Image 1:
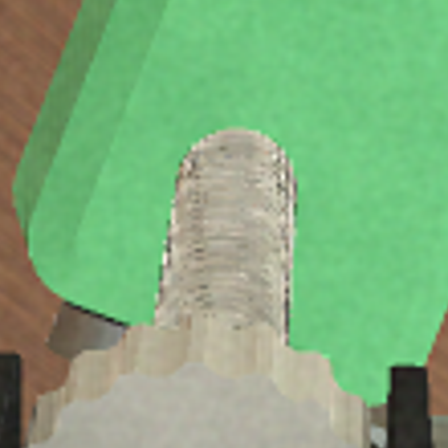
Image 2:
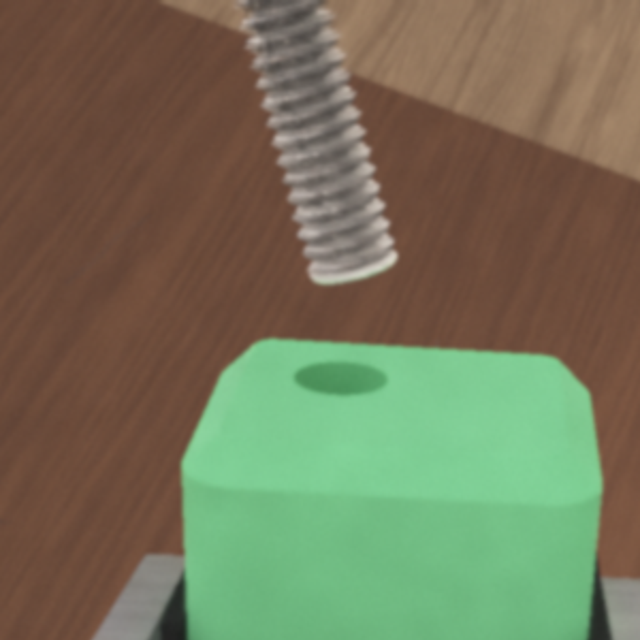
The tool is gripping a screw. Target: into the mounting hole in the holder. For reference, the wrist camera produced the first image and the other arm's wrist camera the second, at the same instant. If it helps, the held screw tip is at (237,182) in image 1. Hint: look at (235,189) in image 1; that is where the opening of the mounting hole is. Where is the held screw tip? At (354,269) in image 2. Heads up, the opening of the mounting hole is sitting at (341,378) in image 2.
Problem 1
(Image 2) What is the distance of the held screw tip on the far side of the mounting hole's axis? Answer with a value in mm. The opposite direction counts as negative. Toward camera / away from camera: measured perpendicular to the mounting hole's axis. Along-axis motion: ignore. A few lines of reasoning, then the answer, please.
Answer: Tip at (354,269), mounting hole at (341,378)
Gap along the axis ≈ 7.2 mm
Pushed straight in, it lands at (352,373)
Its miss has a component of 4.8 px away from the camera
Scale that way ≈ 5.32 px/mm
Offset = 4.8 / 5.32 = 0.9 mm
So: 0.9

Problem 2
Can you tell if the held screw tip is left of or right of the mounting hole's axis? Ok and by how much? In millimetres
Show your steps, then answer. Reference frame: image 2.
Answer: Tip at (354,269), mounting hole at (341,378)
Gap along the axis ≈ 7.2 mm
Pushed straight in, it lands at (352,373)
Its miss has a component of 11.7 px right
Scale that way ≈ 15.04 px/mm
Offset = 11.7 / 15.04 = 0.8 mm
So: right, 0.8 mm

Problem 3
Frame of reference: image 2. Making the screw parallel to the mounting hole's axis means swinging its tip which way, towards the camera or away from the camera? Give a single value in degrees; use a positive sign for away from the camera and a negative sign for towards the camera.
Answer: 3
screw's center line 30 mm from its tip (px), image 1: (209,427)
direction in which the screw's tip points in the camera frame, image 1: [-0.05, -0.38, 0.93]
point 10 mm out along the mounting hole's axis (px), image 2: (343,231)
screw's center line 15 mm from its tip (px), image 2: (291,35)
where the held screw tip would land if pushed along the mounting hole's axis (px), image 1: (223,170)

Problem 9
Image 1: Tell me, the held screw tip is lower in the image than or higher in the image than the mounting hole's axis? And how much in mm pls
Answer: higher, 1.0 mm

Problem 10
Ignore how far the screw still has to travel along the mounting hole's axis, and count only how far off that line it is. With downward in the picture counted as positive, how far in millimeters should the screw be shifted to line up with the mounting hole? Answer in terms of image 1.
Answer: +1.0 mm

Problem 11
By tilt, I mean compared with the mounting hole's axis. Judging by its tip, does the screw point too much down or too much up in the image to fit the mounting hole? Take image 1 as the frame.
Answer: up
